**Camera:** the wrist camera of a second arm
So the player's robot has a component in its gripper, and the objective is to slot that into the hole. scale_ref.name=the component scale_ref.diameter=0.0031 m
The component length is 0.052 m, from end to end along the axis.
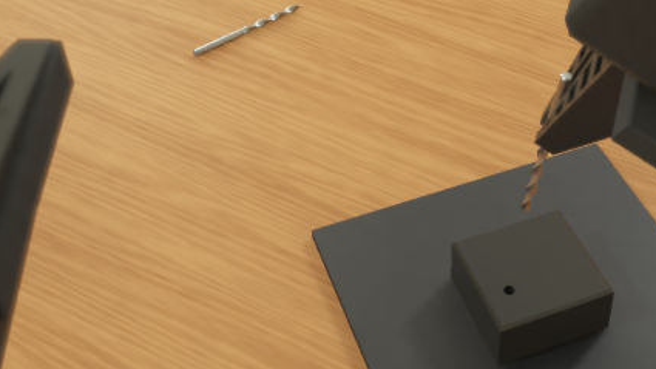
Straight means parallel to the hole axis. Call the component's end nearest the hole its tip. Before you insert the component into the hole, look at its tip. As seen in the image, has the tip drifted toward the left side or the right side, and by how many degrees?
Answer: The left side, 8.6 degrees
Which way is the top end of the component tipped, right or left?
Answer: It's tipped right.
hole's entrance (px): [509, 290]
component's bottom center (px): [524, 208]
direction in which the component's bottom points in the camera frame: [-0.11, 0.73, 0.67]
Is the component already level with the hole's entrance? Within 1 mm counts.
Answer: no
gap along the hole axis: 36 mm
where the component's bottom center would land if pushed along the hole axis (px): [517, 288]
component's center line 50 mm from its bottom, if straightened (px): [535, 75]
